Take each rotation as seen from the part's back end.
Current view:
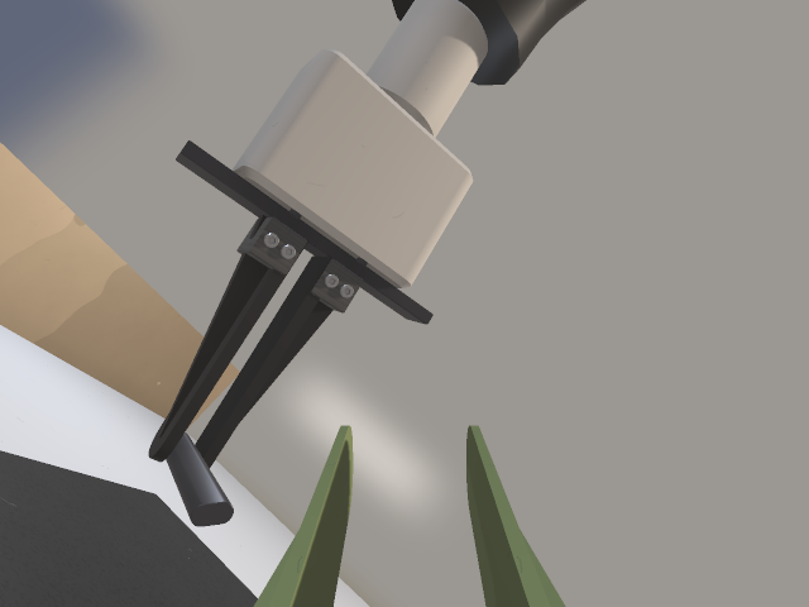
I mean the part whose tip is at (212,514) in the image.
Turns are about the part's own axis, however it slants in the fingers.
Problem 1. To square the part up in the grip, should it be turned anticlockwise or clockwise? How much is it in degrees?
28.1° anticlockwise
